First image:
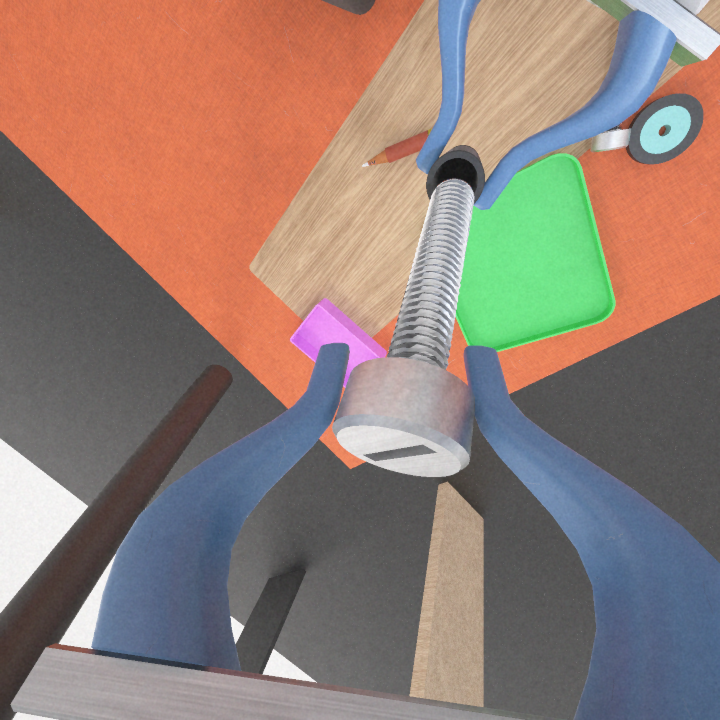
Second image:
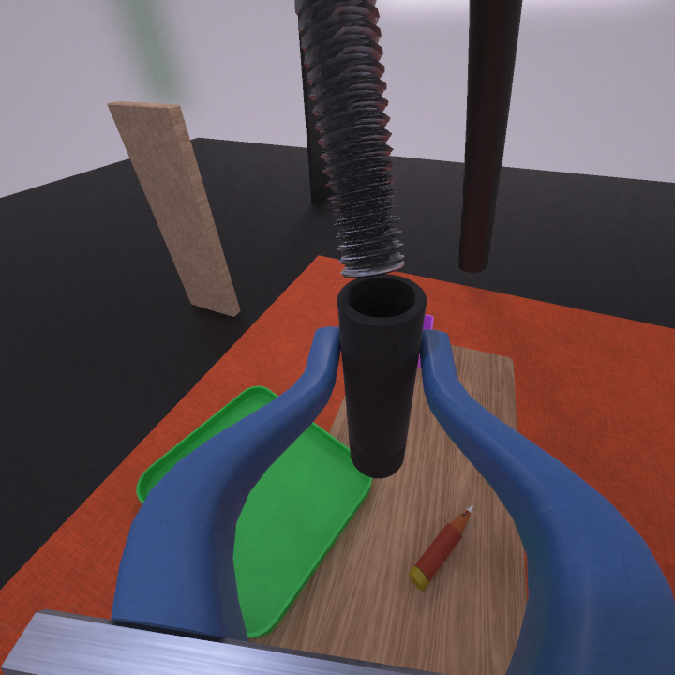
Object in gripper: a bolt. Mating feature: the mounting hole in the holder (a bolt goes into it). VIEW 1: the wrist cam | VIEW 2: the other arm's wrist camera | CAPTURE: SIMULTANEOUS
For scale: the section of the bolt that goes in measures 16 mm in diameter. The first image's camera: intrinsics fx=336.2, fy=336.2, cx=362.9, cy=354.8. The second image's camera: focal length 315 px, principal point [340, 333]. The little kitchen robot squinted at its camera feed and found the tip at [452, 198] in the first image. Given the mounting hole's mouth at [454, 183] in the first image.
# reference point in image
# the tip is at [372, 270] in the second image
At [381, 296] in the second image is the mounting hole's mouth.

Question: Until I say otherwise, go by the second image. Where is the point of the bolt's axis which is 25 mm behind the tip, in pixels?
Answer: [357, 157]

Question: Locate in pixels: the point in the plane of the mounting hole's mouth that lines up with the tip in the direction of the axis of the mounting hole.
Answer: [372, 287]

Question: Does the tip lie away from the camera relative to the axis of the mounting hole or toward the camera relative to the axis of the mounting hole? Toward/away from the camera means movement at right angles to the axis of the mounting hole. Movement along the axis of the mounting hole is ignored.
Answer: away

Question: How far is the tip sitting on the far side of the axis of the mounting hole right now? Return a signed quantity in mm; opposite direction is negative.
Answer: 4

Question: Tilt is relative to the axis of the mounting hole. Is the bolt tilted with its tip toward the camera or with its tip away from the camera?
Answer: It's tilted 21° with its tip toward the camera.

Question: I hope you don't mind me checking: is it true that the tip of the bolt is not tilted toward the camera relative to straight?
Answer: No

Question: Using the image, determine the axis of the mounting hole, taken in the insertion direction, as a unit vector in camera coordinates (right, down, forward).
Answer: [0.06, 0.75, 0.66]

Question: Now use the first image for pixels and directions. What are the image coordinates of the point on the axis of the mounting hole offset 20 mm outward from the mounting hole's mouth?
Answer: [452, 190]

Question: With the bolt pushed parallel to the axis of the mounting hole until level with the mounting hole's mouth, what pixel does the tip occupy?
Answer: [453, 196]

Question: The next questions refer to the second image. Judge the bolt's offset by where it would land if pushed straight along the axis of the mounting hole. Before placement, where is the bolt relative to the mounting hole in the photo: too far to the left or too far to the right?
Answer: It's too far to the left.

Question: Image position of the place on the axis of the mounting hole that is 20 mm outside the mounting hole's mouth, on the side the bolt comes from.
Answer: [383, 214]

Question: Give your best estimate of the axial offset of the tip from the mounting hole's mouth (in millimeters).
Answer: 5

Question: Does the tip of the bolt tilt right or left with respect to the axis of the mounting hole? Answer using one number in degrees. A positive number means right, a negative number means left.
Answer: 9

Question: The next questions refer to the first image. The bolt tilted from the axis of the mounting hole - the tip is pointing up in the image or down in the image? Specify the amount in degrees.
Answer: 22° up
